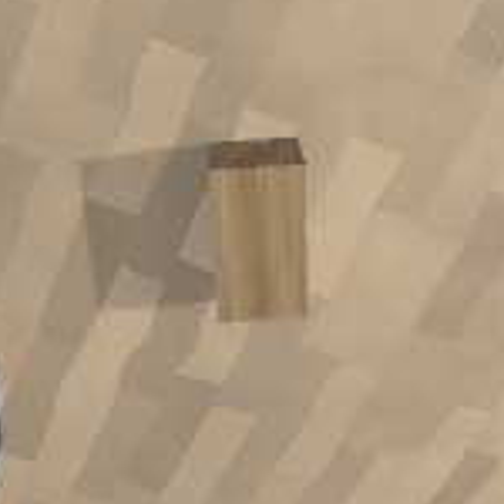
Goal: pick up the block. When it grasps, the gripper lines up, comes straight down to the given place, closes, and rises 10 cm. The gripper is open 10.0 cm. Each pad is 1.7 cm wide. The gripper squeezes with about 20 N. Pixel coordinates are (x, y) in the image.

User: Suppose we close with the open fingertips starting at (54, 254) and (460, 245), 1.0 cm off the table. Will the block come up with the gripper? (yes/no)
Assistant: yes
